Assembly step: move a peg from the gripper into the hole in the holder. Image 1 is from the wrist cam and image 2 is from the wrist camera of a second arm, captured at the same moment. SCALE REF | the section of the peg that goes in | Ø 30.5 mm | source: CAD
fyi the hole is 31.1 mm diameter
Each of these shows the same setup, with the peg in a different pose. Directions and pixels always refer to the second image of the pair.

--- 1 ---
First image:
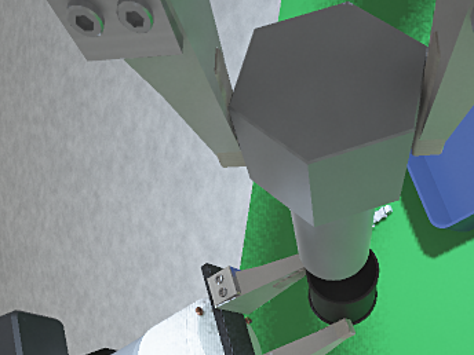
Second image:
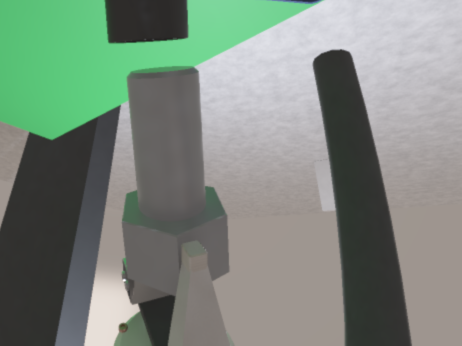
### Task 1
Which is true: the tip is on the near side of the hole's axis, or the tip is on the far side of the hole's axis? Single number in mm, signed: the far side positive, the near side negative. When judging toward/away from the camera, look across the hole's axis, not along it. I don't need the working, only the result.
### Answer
-2.1

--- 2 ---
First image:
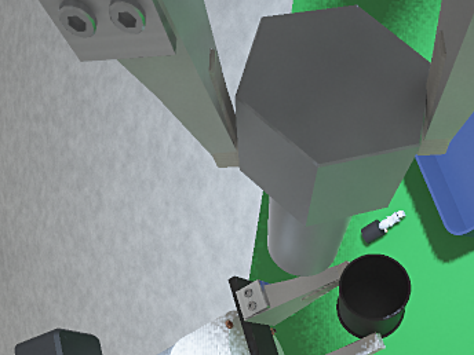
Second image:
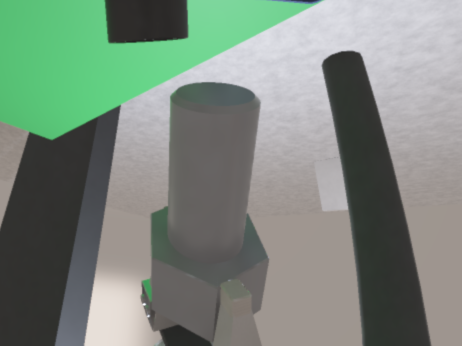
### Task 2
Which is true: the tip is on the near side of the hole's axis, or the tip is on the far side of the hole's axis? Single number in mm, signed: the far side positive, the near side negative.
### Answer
-24.5
